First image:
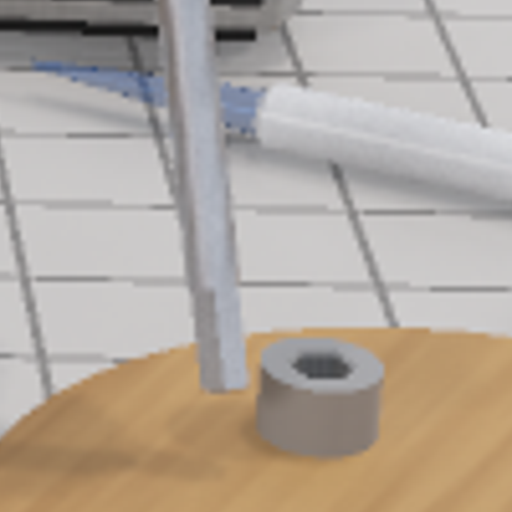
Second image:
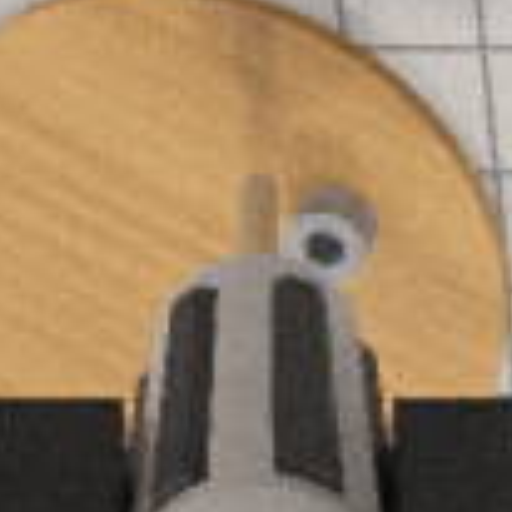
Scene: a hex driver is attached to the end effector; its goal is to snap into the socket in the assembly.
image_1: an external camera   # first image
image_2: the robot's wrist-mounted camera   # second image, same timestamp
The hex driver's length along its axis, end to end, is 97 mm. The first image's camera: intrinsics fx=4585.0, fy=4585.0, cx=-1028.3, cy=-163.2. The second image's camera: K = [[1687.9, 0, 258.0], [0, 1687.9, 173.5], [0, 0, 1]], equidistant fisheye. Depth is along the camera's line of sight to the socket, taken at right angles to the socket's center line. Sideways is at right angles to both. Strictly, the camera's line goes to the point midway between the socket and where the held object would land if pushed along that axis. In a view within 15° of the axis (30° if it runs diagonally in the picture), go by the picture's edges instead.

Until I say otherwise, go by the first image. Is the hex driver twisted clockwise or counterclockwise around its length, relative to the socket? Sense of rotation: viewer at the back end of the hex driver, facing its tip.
Counterclockwise
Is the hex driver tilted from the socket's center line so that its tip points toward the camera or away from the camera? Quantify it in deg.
Toward, 16.8°
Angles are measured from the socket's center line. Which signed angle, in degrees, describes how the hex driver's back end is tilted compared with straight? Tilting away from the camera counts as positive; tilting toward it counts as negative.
+16.8°
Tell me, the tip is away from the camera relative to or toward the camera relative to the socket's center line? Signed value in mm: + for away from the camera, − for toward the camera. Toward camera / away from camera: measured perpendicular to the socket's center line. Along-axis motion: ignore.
-8.9
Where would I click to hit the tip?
(225, 389)
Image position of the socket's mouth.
(322, 364)
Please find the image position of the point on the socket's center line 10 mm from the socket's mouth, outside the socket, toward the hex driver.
(330, 270)
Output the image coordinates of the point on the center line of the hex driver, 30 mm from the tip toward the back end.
(190, 75)
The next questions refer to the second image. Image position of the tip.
(258, 186)
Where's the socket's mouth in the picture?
(323, 250)
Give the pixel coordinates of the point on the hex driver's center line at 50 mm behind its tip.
(258, 356)
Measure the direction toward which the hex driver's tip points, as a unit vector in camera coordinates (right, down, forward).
[0.00, -0.34, 0.94]
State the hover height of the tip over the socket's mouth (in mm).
0.8 mm
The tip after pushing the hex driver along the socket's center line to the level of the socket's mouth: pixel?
(260, 183)
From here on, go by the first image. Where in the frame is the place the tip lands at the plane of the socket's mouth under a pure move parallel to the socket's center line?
(225, 396)
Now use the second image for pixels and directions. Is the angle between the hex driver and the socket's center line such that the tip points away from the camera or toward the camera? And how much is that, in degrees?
Away, 16.4°
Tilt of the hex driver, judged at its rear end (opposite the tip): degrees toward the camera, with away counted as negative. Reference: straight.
16.4°
